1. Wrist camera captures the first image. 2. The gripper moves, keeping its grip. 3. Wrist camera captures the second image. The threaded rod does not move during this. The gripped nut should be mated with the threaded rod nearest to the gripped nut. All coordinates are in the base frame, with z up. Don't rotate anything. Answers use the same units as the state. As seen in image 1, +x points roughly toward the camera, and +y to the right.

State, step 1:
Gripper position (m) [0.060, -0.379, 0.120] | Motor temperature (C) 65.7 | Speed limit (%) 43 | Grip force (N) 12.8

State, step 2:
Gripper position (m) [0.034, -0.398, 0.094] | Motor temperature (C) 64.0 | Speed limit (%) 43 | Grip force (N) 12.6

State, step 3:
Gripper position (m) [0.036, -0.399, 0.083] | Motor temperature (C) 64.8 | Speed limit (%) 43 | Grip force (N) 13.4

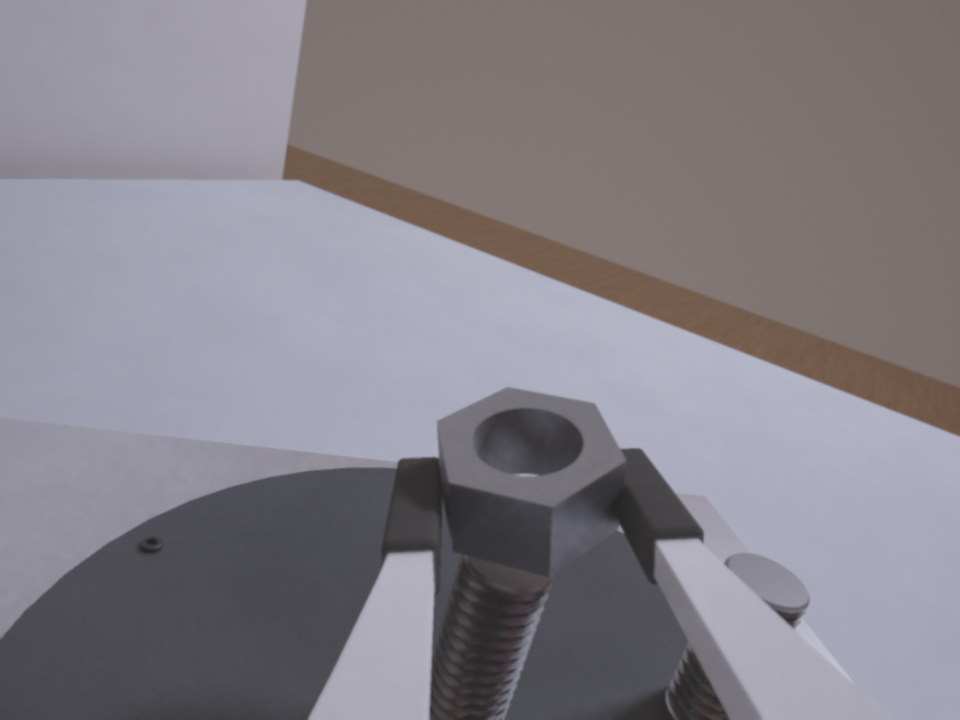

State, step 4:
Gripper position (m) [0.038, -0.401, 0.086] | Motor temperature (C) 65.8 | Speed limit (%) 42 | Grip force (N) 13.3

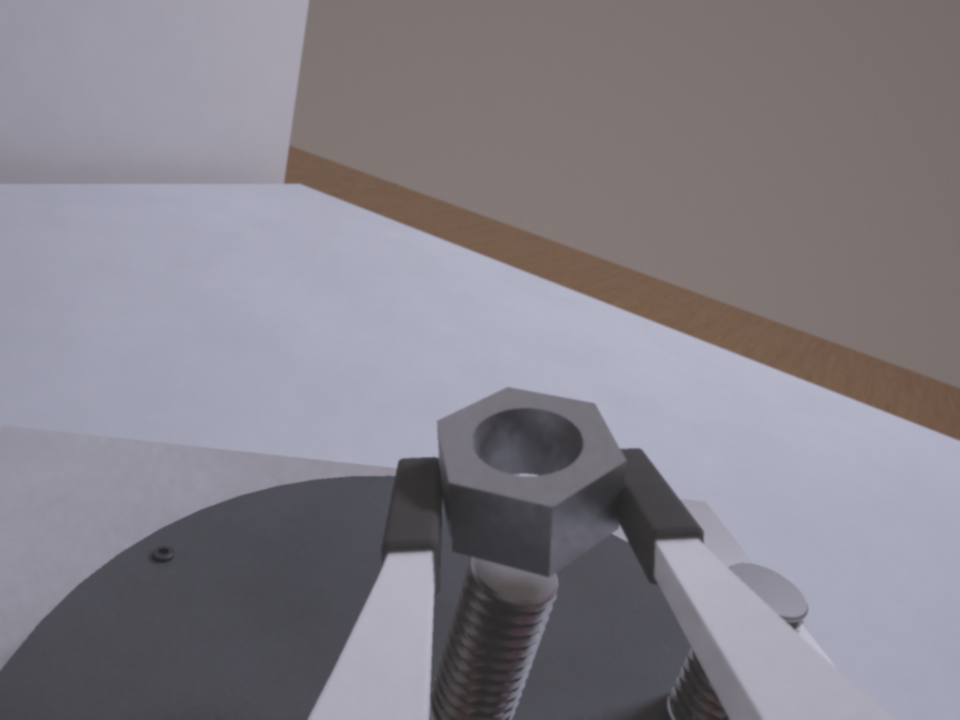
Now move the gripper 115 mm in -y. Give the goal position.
[0.038, -0.516, 0.086]
